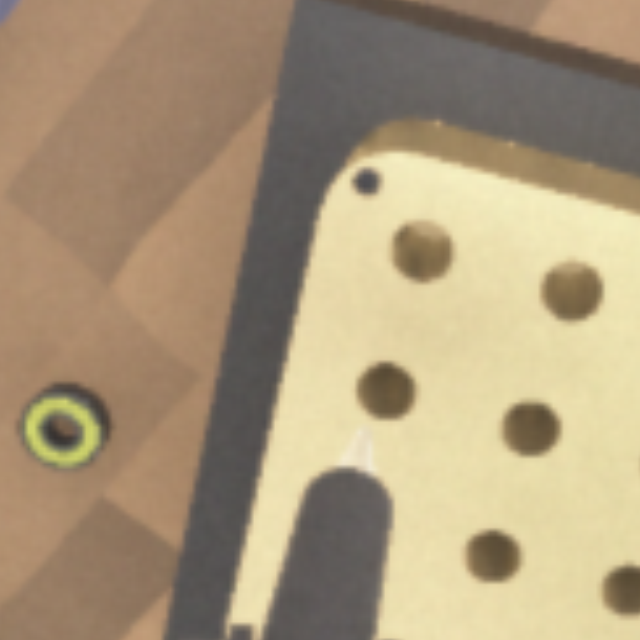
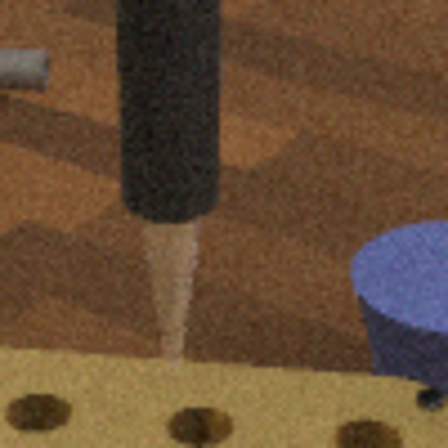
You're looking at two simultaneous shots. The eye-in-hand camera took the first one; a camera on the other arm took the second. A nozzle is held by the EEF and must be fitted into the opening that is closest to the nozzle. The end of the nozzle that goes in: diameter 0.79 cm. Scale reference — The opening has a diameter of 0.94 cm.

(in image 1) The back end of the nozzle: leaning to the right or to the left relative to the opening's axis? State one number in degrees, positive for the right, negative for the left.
+2
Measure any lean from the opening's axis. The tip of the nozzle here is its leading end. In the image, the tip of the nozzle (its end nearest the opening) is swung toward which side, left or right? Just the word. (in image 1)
left
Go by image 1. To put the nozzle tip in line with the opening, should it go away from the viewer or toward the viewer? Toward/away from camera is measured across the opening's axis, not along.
Toward
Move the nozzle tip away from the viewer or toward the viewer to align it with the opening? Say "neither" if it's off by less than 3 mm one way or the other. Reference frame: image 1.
Toward
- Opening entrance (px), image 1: (386, 391)
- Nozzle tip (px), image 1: (364, 430)
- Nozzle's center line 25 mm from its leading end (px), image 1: (348, 504)
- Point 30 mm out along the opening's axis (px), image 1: (363, 473)
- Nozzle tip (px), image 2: (173, 371)
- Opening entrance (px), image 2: (199, 426)
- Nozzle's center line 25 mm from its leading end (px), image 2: (170, 208)
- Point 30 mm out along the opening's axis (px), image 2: (199, 231)
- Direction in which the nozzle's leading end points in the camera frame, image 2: [0.03, 0.76, 0.65]
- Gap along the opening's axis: 7.5 mm
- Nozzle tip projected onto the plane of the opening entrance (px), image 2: (174, 417)
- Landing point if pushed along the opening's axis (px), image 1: (370, 411)
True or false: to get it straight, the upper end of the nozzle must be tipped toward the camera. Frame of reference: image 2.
False
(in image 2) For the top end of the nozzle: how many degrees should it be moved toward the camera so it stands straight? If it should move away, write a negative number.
-2°
